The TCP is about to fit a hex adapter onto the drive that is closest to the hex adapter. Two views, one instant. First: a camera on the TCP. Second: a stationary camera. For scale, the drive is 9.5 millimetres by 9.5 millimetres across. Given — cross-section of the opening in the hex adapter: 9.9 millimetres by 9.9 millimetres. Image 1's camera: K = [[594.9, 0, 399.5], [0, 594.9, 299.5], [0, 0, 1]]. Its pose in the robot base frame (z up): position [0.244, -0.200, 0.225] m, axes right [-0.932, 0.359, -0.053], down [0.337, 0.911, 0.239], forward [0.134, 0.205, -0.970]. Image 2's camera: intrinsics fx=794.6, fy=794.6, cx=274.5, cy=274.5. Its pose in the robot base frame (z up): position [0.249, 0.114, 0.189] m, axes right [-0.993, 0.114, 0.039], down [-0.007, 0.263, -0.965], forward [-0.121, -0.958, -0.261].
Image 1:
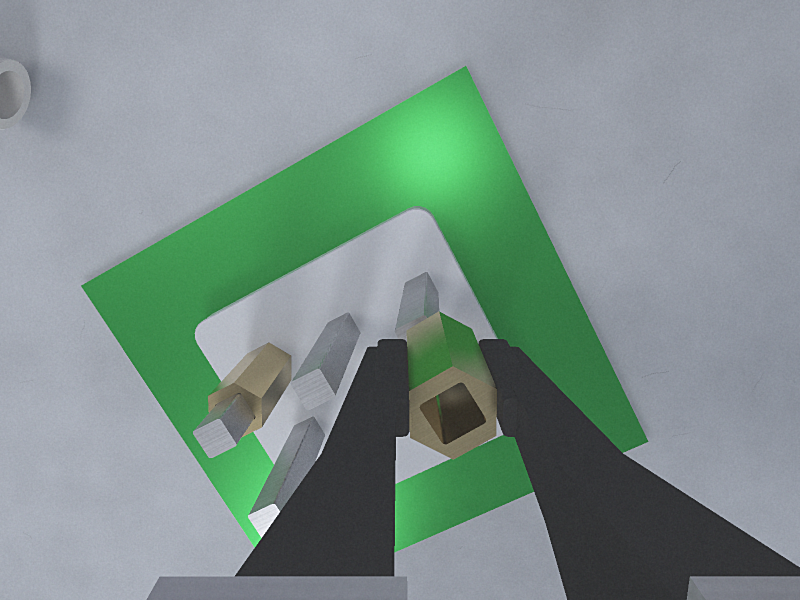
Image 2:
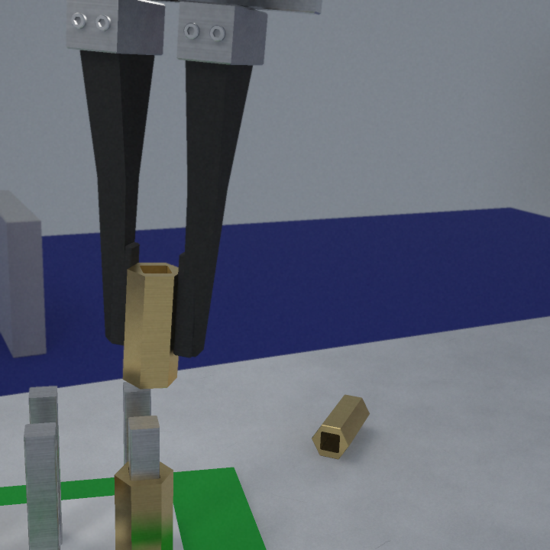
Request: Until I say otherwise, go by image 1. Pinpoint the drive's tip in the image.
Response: [417, 337]
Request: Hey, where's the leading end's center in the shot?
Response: [439, 347]
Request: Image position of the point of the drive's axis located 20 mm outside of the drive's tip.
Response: [415, 363]
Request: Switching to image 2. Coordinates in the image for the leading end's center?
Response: [150, 379]
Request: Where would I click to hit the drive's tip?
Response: [136, 386]
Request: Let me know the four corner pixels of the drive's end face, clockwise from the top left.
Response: [122, 382], [148, 380], [151, 390], [124, 392]
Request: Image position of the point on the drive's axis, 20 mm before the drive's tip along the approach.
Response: [136, 334]
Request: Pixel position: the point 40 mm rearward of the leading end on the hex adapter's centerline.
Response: [155, 272]
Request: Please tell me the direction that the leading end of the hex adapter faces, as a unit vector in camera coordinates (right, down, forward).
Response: [-0.09, 0.96, 0.27]
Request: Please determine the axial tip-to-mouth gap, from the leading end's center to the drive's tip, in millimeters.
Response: 4 mm
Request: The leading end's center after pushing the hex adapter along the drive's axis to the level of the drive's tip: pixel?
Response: [150, 389]
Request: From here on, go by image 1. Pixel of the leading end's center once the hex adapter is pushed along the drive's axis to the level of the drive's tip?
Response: [439, 342]
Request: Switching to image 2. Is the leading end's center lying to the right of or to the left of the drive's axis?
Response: right
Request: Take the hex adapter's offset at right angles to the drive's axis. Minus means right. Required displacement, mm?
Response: 5 mm
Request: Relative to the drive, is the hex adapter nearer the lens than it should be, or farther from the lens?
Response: Nearer
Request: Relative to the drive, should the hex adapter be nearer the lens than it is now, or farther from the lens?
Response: Farther
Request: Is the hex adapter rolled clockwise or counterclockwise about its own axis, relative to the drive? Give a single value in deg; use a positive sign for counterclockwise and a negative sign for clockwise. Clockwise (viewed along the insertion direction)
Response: 3
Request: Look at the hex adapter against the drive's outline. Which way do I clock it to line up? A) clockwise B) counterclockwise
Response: A
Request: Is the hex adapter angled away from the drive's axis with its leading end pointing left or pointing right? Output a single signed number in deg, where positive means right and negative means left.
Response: -3
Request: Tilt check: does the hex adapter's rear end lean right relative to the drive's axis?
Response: yes
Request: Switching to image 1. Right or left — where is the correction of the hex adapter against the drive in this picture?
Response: Left
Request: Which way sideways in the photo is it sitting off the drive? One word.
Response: right
